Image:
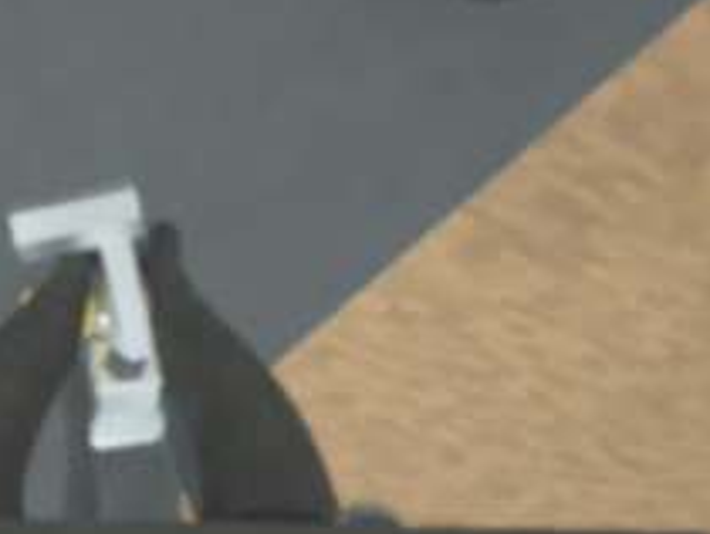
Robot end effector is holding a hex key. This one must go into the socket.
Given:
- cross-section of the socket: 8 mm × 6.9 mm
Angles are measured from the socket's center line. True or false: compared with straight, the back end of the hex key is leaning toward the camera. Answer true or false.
false
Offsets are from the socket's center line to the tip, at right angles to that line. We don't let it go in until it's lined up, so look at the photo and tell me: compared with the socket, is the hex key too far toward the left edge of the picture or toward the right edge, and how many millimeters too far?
Toward the right edge, 1.8 mm
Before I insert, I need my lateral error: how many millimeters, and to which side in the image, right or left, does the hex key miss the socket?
1.8 mm, right
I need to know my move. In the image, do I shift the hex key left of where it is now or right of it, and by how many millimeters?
Left of it, 1.8 mm
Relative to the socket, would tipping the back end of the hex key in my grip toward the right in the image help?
Yes
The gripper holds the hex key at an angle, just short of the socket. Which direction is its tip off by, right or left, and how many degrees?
Right, 8 degrees
